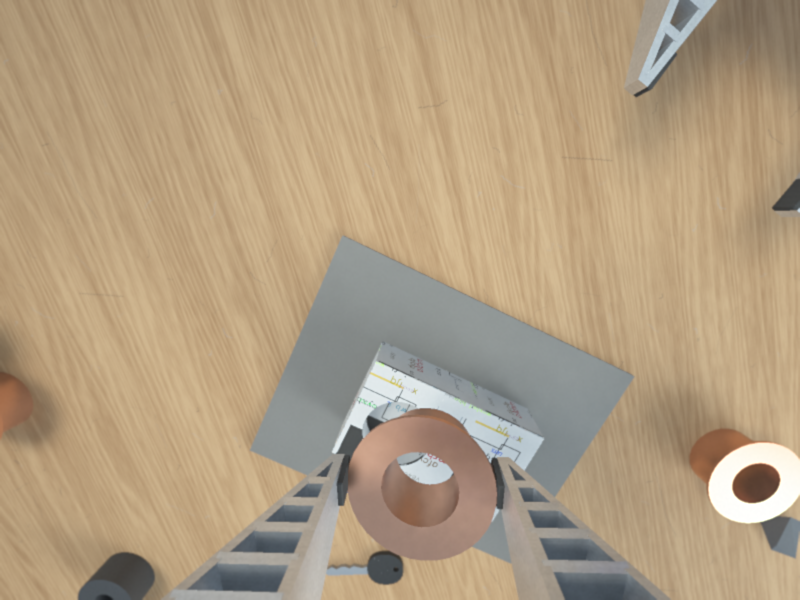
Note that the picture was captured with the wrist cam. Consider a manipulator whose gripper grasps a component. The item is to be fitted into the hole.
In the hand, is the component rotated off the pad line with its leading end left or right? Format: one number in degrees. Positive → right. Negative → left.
+7
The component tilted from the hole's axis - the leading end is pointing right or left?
Right
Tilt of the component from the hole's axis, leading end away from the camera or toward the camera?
Away
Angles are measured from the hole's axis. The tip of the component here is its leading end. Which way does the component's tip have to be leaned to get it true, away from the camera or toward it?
Toward
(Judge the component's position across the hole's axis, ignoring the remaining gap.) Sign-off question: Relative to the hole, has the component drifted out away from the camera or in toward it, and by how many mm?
In toward the camera, 20 mm
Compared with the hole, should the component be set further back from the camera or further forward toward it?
Further back
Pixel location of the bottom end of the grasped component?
(427, 453)
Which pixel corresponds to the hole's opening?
(397, 434)
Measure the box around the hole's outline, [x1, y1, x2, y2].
[361, 401, 432, 466]
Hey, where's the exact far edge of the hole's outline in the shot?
(395, 466)
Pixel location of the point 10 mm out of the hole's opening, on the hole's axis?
(396, 445)
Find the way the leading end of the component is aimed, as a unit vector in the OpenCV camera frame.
[0.15, -0.10, 0.98]
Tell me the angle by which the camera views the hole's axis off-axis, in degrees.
31 degrees
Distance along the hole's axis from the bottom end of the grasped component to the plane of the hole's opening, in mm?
45 mm
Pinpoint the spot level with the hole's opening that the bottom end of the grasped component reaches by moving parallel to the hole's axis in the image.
(426, 401)
